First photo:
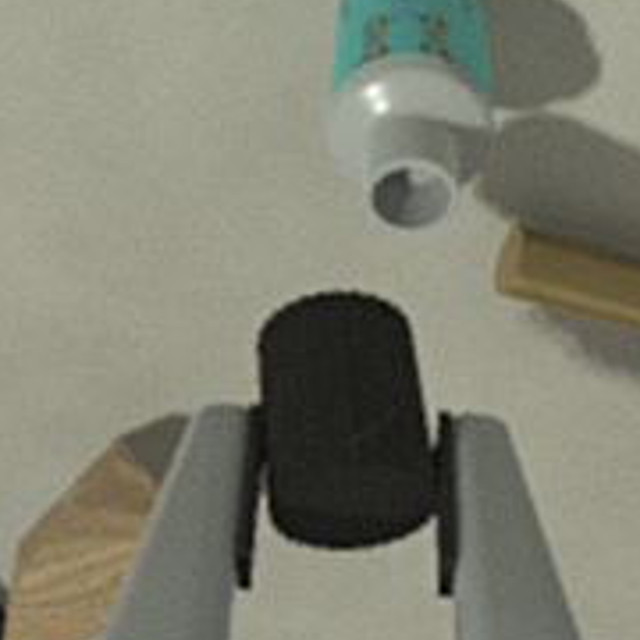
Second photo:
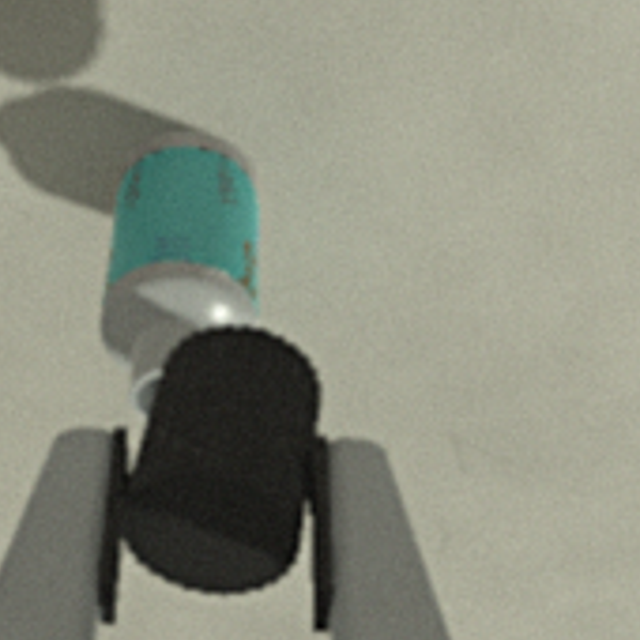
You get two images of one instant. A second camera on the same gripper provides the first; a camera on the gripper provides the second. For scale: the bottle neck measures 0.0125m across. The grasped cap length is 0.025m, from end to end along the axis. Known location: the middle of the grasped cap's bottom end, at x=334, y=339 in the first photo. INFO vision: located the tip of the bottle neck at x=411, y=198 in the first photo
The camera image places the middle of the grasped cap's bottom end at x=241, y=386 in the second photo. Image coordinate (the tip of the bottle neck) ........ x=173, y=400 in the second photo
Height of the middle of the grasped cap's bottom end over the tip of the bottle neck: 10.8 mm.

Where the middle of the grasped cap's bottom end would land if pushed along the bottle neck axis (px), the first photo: x=337, y=282
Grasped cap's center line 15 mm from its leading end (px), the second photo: x=223, y=471
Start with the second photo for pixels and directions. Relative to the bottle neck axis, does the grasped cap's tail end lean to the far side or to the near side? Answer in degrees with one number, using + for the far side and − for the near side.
-6
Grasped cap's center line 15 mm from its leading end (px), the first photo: x=346, y=436
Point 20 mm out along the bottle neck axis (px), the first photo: x=412, y=309
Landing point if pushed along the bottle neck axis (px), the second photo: x=242, y=325
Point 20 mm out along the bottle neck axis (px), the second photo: x=164, y=516
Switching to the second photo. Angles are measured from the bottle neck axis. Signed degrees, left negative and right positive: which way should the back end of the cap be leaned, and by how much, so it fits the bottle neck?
+7°
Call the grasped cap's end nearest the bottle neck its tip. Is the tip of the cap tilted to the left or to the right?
The tip is tilted to the right.
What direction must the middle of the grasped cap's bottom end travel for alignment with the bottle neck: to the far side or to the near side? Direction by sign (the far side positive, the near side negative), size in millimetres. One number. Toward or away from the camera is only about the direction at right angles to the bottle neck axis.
15
